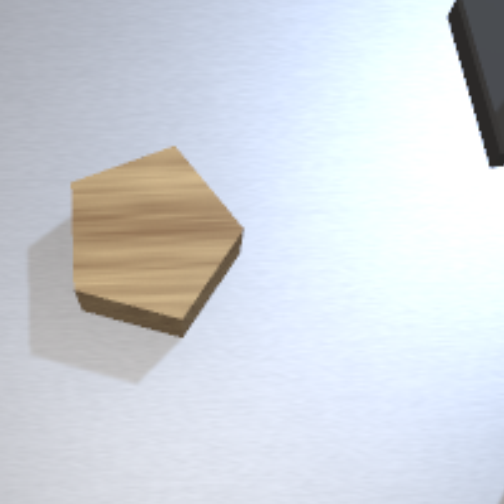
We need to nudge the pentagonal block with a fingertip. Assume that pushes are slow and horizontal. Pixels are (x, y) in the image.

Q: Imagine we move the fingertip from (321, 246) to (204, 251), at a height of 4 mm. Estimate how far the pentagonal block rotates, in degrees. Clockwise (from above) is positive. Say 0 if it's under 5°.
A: 0

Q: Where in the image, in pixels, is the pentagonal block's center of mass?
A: (150, 245)

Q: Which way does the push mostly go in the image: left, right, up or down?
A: left
